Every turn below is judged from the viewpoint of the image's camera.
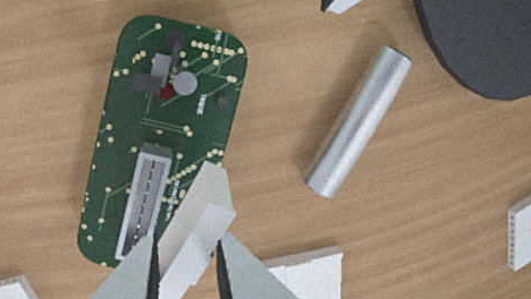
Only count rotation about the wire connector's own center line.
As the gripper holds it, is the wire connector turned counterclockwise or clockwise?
Clockwise
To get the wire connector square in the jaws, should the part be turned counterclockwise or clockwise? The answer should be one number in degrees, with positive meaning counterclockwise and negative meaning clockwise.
28
